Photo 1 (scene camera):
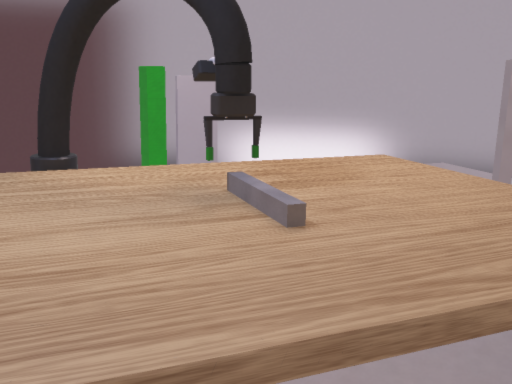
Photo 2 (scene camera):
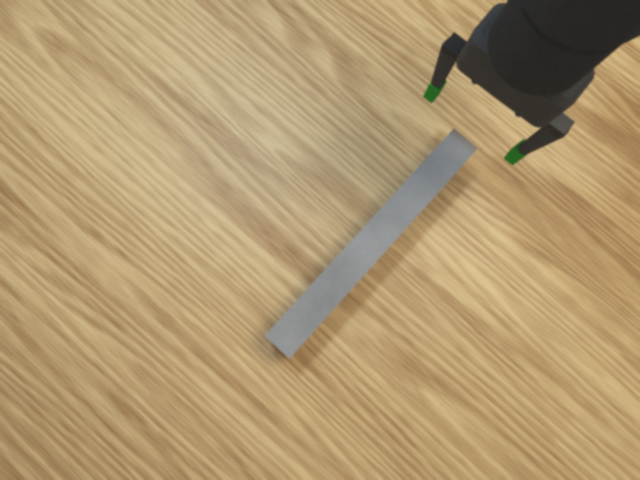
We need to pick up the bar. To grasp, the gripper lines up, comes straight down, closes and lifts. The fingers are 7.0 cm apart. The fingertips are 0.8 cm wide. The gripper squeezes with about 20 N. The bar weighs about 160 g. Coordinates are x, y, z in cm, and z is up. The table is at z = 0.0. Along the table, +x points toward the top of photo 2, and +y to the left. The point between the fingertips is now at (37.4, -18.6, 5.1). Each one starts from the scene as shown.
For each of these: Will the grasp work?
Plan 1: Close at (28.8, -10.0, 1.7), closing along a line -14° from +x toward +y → No.
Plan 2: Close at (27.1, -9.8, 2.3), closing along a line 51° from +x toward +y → Yes.
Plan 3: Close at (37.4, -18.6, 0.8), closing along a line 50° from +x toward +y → Yes.
